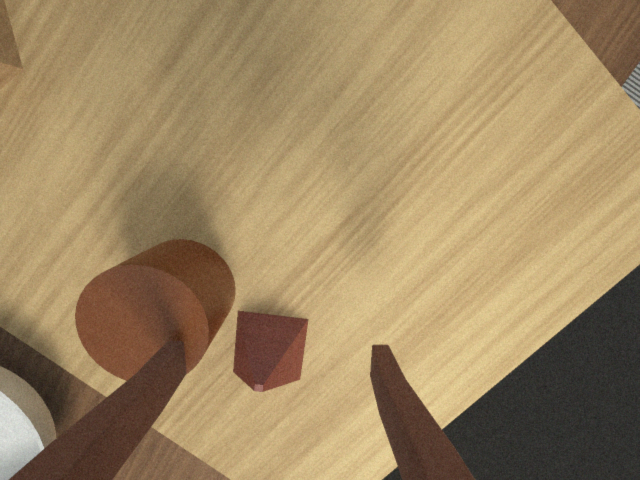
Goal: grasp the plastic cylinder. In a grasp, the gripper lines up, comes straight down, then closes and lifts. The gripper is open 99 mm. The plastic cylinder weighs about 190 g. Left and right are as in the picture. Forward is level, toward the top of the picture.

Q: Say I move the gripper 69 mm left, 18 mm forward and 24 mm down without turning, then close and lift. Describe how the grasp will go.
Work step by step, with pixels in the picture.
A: Open fingertips: (82, 307) and (249, 310)
Their height above the table: 33 mm
Way in: clear.
The fingers overlap it by 22 mm from their tips.
Width at the pads: 69 mm
Once gripped, the pads press on it head-on.
Weight: about 190 g
Center of mass: (166, 305), 1 mm horizontally from the middle of where it's gripped
The pads can hold that.
Answer: It's held firmly, and lifts cleanly.
